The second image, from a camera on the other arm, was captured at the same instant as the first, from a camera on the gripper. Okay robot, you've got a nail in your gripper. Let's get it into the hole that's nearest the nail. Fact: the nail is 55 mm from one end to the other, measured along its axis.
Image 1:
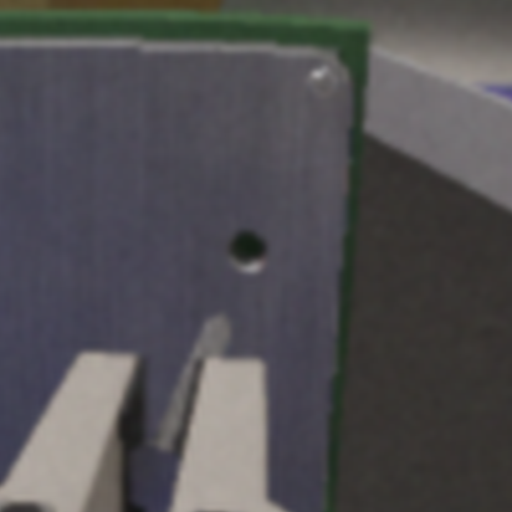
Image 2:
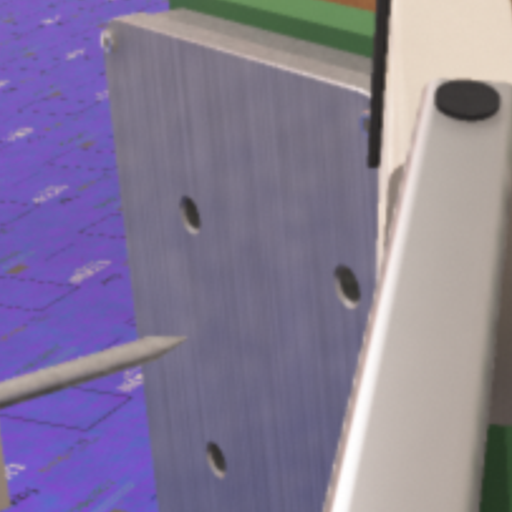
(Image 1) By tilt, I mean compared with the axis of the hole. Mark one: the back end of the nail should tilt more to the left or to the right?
right
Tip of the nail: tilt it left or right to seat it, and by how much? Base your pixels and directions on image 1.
Left by 2°
